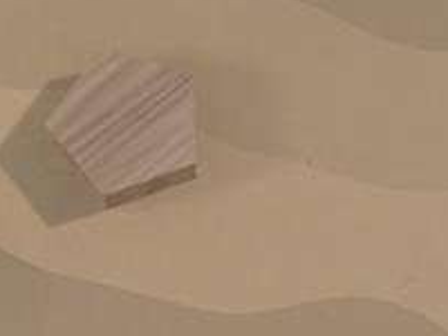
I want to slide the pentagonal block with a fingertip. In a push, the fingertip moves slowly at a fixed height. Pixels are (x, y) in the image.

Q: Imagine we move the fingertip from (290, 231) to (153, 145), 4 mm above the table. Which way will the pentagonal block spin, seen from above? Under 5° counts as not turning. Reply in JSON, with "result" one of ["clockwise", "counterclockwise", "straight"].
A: {"result": "straight"}
